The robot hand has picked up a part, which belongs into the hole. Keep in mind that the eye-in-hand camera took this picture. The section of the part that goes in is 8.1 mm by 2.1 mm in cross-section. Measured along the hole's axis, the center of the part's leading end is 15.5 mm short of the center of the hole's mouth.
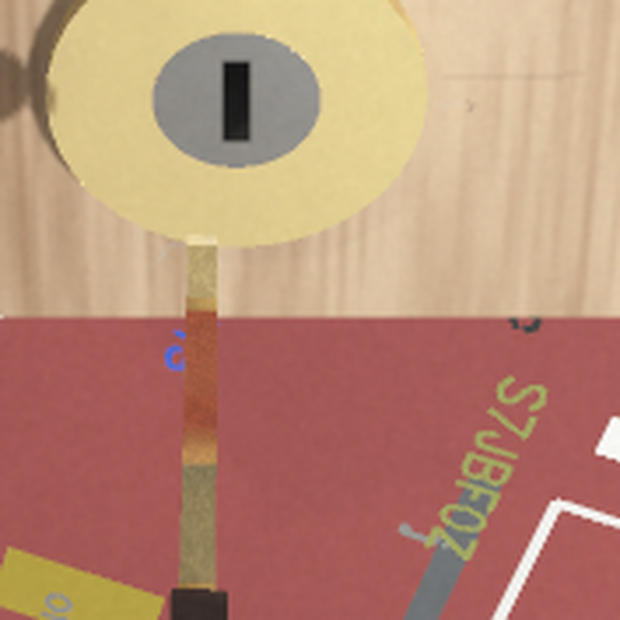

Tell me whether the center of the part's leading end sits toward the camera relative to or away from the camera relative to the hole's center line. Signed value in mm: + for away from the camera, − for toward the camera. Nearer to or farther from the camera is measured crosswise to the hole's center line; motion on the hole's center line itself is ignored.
+0.1
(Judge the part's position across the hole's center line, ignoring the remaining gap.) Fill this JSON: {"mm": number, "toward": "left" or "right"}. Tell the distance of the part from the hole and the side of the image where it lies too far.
{"mm": 2.7, "toward": "left"}
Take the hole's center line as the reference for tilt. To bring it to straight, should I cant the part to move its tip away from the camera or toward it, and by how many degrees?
Tip away from the camera, 2.2°
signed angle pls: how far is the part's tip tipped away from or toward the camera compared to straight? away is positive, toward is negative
-2.2°
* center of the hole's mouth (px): [236, 100]
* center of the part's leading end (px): [202, 247]
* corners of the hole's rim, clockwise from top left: [222, 60], [251, 60], [250, 140], [222, 140]
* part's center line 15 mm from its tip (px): [199, 429]
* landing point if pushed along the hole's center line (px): [204, 101]
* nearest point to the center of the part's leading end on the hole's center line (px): [238, 246]
